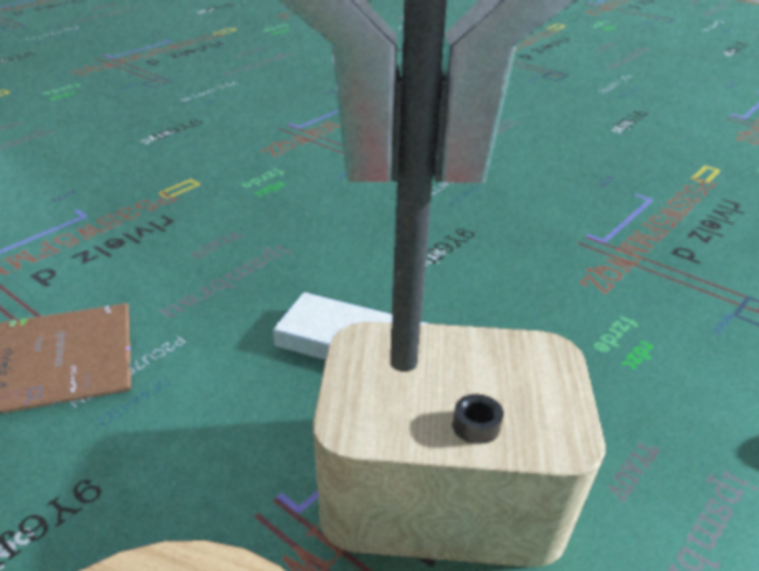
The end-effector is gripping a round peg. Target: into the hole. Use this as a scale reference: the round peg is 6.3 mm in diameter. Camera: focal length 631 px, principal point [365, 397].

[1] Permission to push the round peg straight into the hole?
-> No. Shift the round peg 18 mm to the right and 2 mm nearer to the camera. Then push it straight in.
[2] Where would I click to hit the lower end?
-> [403, 363]
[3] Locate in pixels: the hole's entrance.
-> [479, 410]
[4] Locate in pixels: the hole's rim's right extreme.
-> [494, 412]
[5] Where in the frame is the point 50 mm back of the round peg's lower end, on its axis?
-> [417, 128]
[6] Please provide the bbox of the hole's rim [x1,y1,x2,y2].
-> [463, 399, 494, 421]
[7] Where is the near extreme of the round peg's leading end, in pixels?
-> [401, 372]
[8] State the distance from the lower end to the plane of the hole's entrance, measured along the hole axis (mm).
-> 10 mm
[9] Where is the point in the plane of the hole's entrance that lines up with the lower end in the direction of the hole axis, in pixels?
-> [401, 395]
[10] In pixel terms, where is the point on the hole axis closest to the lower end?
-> [485, 377]
